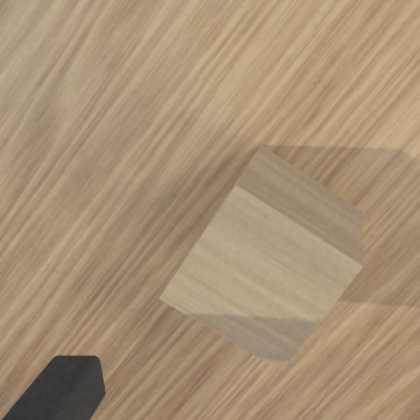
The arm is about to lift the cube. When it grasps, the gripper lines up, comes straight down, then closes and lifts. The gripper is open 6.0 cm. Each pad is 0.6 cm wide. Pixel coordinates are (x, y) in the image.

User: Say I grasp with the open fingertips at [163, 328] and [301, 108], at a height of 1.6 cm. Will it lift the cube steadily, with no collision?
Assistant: Yes
